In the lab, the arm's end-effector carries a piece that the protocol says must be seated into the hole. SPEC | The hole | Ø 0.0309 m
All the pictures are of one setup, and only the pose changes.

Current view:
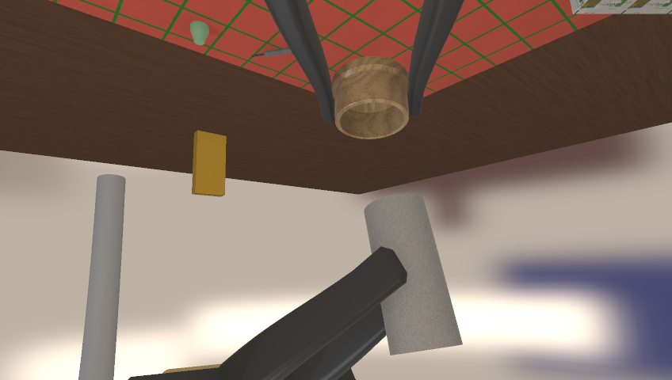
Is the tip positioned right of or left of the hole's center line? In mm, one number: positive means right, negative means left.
7.8
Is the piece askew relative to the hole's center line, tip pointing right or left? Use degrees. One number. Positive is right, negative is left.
-8.0
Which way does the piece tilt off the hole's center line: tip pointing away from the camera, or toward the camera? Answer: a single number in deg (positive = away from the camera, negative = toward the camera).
3.8
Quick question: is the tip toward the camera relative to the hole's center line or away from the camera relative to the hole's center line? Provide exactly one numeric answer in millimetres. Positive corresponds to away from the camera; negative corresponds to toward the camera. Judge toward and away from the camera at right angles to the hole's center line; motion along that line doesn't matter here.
8.0
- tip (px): (393, 206)
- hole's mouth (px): (371, 121)

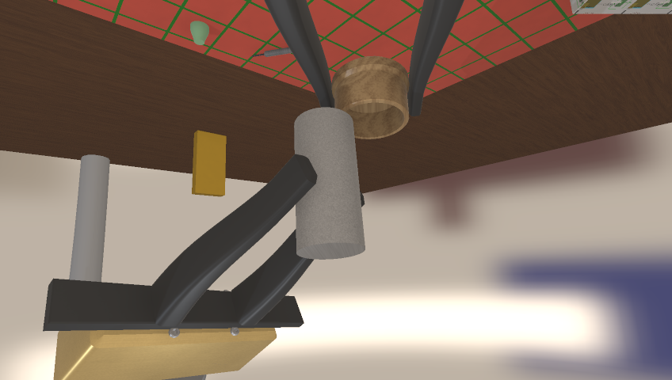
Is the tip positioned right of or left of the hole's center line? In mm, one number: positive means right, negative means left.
-22.7
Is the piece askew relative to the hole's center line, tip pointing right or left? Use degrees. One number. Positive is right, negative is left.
-3.3
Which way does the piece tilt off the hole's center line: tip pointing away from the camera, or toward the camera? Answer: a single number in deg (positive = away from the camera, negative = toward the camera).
2.3
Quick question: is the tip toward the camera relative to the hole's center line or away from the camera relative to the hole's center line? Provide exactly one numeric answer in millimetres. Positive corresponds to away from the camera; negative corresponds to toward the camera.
-3.8
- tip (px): (323, 125)
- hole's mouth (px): (371, 121)

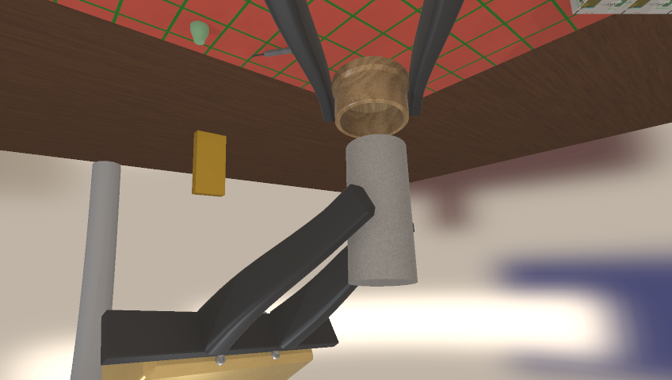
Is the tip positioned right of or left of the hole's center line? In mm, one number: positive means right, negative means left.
1.2
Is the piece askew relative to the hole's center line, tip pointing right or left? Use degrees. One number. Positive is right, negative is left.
0.0
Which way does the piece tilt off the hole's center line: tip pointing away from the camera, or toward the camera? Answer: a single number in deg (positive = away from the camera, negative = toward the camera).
0.0
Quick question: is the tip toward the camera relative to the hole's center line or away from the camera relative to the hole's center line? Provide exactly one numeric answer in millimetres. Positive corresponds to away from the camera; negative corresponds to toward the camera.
-0.8
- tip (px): (375, 149)
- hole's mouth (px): (371, 121)

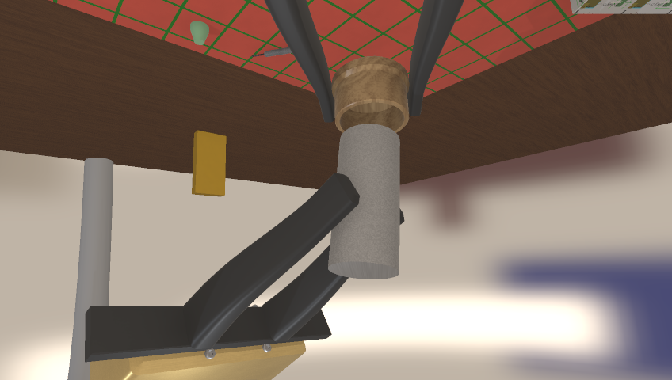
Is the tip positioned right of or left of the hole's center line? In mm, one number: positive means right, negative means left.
-1.4
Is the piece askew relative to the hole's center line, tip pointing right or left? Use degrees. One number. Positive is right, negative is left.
4.5
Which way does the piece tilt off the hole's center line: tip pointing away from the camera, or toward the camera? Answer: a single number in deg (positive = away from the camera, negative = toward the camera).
5.9
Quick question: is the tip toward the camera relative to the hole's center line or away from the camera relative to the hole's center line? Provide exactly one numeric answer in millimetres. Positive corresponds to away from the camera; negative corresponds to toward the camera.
-1.9
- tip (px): (369, 142)
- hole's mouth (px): (371, 121)

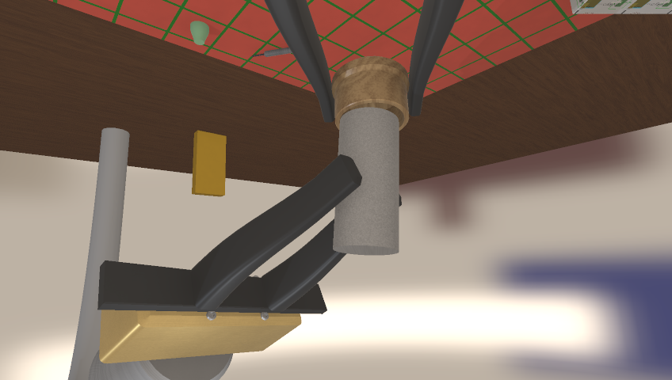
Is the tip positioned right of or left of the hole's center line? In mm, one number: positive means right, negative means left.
-1.3
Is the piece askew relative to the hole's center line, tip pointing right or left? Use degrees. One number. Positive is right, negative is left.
3.7
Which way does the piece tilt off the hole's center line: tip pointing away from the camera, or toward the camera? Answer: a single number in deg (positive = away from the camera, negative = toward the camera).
-2.6
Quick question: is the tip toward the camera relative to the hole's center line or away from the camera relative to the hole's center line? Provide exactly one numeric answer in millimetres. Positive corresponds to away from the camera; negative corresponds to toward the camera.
-2.5
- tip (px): (369, 122)
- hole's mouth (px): (371, 121)

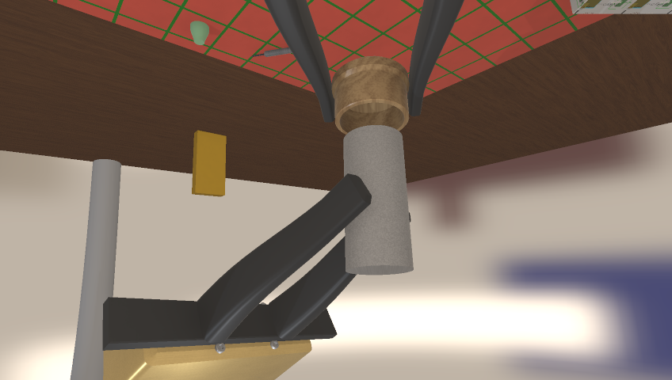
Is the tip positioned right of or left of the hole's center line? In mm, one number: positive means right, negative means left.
0.0
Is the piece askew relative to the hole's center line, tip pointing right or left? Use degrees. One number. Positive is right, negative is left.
0.0
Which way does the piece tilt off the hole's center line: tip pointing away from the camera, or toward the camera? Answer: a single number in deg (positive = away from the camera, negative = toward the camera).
0.0
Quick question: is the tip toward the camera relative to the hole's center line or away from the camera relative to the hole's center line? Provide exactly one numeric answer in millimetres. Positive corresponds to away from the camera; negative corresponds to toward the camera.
0.0
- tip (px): (372, 140)
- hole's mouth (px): (371, 121)

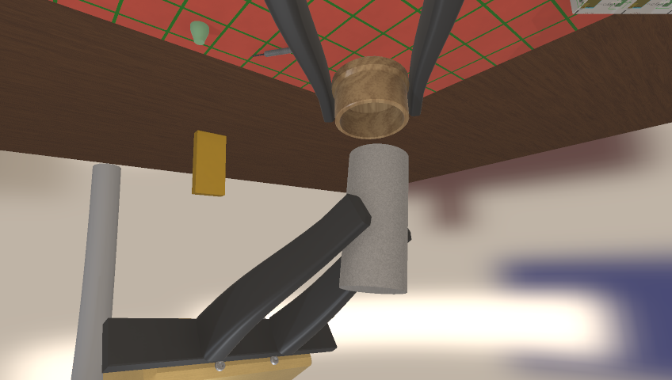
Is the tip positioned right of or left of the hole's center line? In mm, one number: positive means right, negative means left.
2.3
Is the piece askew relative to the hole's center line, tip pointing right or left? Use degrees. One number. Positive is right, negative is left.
5.2
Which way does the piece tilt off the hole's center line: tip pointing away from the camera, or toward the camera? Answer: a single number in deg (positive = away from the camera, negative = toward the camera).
0.8
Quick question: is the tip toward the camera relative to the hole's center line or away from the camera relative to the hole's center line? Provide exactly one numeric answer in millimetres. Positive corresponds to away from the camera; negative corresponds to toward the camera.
3.2
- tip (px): (378, 158)
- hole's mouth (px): (371, 121)

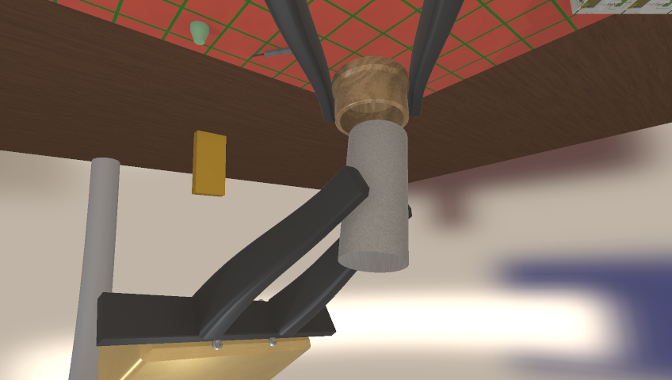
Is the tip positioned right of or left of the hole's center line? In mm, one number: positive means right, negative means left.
2.4
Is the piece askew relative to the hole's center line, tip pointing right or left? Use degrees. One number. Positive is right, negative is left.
4.5
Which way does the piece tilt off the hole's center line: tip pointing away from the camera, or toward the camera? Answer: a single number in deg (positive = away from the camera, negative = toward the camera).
7.9
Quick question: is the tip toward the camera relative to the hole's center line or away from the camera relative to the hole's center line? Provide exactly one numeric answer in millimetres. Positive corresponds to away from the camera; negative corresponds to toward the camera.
0.9
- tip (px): (377, 138)
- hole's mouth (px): (371, 121)
